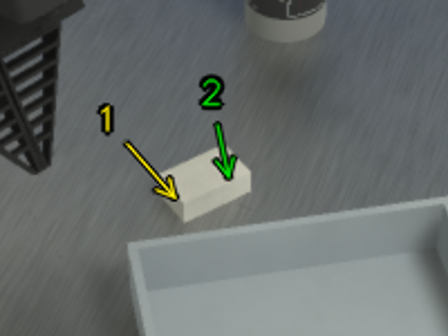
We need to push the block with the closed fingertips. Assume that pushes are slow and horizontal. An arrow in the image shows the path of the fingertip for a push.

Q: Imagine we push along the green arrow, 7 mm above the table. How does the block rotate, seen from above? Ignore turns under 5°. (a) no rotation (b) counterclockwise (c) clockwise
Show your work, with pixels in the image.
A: The push goes from (217, 124) to (228, 176).
In the image, it goes mostly down.
The center of mass is at (204, 183).
The push's line passes right of the center of mass.
Pushing down, right of the center of mass, turns it clockwise.
Answer: c
